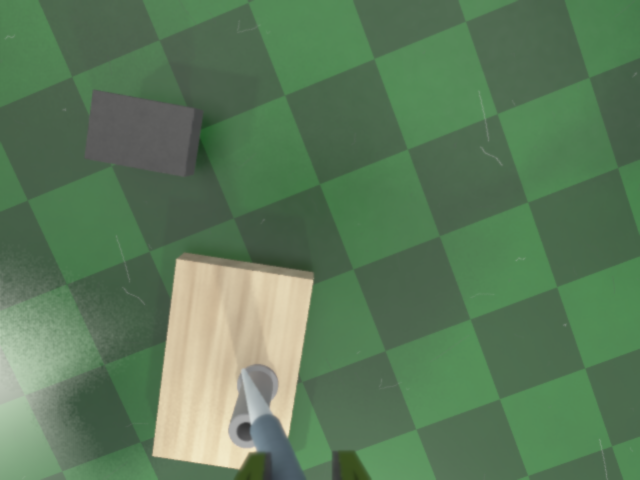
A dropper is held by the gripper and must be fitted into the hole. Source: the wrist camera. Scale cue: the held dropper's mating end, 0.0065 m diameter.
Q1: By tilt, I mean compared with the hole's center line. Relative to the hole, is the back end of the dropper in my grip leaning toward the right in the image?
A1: Yes
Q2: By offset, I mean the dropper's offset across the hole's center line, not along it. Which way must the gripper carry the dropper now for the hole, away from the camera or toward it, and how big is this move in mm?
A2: Away from the camera, 28.2 mm.
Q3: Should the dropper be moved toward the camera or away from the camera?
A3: away from the camera
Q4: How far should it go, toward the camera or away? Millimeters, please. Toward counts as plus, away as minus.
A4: -28.2 mm
